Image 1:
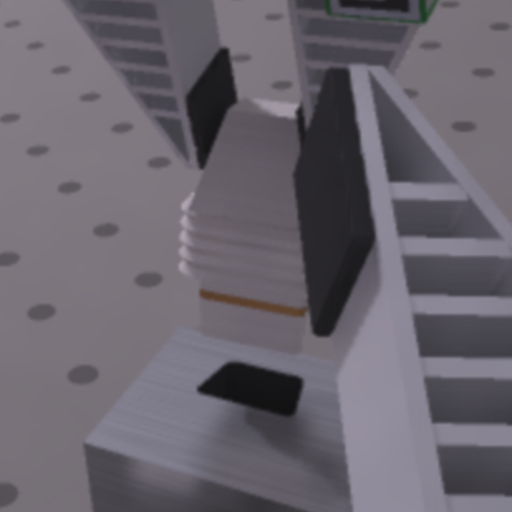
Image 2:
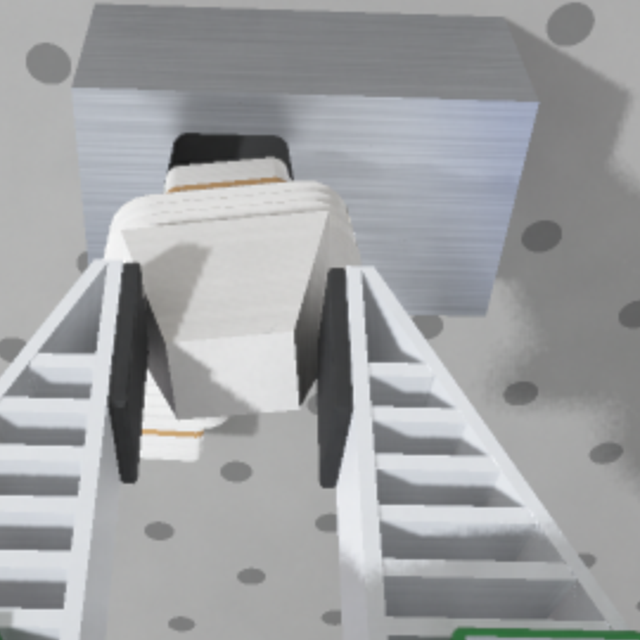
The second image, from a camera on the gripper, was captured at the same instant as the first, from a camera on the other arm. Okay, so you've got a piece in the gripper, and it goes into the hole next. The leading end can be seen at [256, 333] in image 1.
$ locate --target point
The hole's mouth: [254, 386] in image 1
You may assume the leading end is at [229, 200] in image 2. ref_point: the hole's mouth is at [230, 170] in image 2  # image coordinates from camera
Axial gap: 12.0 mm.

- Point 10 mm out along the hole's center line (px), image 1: [252, 347]
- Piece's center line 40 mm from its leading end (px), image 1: [267, 150]
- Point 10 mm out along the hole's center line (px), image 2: [229, 205]
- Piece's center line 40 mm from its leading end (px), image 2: [232, 335]
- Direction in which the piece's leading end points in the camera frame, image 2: [-0.03, -0.50, 0.86]
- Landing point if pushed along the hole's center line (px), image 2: [230, 158]
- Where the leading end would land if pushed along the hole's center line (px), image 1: [259, 380]

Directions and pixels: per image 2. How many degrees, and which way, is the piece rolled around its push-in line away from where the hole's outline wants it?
7° counterclockwise.

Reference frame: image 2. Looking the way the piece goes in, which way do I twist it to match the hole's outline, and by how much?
Clockwise, 7°

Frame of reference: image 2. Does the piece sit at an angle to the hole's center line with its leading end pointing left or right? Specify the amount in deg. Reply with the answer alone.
Left, 1 degree

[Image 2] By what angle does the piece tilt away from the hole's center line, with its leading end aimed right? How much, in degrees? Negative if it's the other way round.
-1

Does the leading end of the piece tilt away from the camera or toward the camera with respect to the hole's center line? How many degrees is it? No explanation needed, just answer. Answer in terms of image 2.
Away, 11 degrees

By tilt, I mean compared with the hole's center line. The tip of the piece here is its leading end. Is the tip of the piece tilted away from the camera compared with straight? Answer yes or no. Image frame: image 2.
yes

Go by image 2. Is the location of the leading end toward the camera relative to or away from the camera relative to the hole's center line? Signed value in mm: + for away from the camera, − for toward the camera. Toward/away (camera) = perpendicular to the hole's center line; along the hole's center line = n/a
-2.3

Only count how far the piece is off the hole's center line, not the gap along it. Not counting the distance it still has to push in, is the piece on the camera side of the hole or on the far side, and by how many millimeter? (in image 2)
On the camera side, 2.3 mm.

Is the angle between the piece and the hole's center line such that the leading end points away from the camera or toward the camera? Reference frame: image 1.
Toward

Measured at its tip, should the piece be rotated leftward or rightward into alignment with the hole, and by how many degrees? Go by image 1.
Rightward, 6°

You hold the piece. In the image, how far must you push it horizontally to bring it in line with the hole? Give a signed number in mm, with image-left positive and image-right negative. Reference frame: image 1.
+1.0 mm

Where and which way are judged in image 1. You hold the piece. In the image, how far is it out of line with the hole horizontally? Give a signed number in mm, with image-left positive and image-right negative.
-1.0 mm

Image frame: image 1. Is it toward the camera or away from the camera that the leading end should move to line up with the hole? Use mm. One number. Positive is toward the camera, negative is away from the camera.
+2.1
